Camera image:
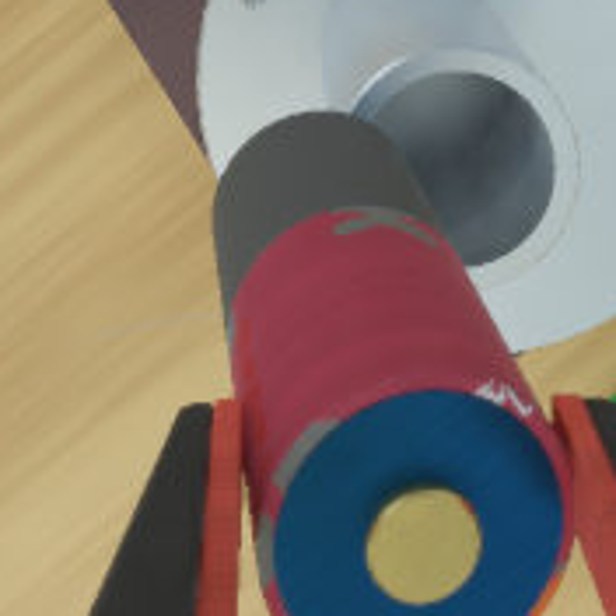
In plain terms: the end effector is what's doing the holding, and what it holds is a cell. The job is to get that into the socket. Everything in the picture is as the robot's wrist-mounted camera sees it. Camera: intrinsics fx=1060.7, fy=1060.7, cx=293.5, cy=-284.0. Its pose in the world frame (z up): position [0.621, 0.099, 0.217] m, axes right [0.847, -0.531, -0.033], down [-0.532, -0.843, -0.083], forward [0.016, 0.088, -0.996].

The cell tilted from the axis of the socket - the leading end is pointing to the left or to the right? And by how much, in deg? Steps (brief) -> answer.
Leading end at (315, 211)
50 mm back along its center line: (421, 536)
If it were straight, that would be at (338, 508)
The difference has a component of 74.0 px to the right
At about 12.87 px/mm, that's 74.0 / 12.87 = 5.7 mm
Its rear end leans asin(5.7 / 50) = 7° that way, so its leading end points to the left
Answer: 7° left
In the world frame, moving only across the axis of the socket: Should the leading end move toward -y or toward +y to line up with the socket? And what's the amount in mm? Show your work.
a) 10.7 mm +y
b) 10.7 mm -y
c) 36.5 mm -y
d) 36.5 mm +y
Move to the right ≈ 19.3 mm, along [0.95, -0.32, -0.03]
Move further from the camera ≈ 4.8 mm, along [-0.32, -0.94, -0.09]
y: 19.3 × -0.32 + 4.8 × -0.94 = -10.7 mm
Answer: b
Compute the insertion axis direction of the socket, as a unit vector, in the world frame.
[0.00, 0.09, -1.00]
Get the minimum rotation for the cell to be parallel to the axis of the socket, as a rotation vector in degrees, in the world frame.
[-7, -5, 0]
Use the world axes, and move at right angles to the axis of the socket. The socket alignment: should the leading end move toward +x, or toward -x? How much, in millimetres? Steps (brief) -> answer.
Move to the right ≈ 19.3 mm, along [0.95, -0.32, -0.03]
Move further from the camera ≈ 4.8 mm, along [-0.32, -0.94, -0.09]
x: 19.3 × 0.95 + 4.8 × -0.32 = 16.8 mm
Answer: 16.8 mm +x
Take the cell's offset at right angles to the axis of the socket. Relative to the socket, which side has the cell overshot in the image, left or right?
Left
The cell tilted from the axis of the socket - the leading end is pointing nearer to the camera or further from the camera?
nearer
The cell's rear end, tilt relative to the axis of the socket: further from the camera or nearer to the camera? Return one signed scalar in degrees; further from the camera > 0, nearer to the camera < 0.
5
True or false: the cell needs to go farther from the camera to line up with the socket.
True
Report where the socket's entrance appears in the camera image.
(457, 169)
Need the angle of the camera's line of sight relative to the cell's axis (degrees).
29
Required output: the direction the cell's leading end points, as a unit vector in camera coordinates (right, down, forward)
[-0.15, -0.05, 0.99]
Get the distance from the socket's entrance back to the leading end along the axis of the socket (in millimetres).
12.2
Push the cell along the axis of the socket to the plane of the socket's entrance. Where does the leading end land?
(311, 169)
